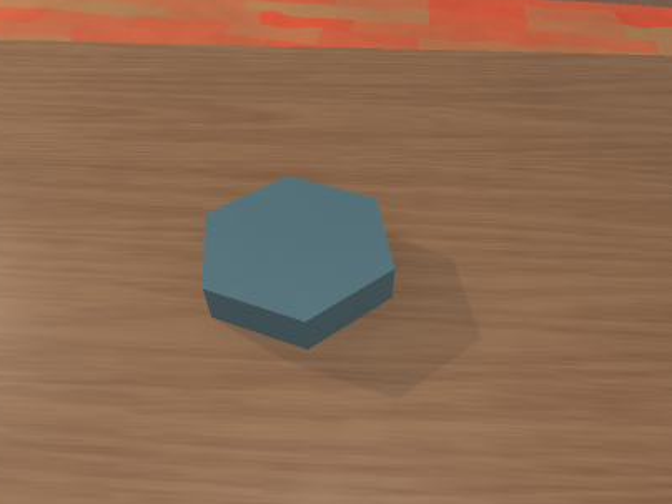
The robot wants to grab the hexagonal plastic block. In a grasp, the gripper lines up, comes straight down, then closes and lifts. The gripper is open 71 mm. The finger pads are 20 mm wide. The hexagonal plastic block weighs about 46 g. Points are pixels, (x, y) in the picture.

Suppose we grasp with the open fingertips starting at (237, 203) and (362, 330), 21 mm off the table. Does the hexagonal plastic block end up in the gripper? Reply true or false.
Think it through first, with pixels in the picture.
Way in: clear.
Between the pads: nothing. They close 6 mm short of it.
Answer: false
